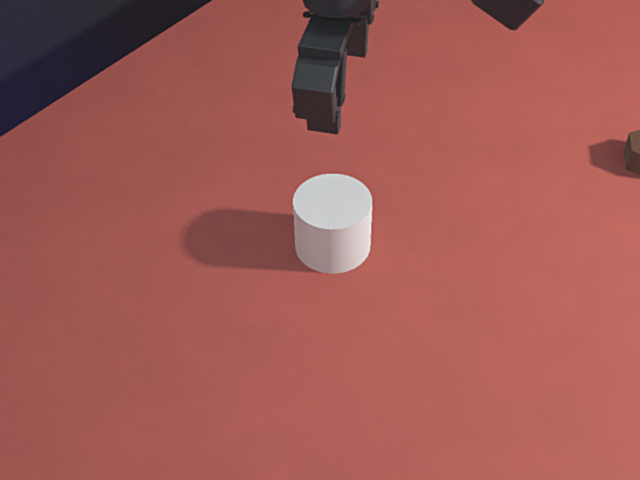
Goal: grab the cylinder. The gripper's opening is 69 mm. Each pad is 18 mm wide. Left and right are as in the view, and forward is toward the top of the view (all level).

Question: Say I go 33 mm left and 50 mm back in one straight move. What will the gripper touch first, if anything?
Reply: Nothing
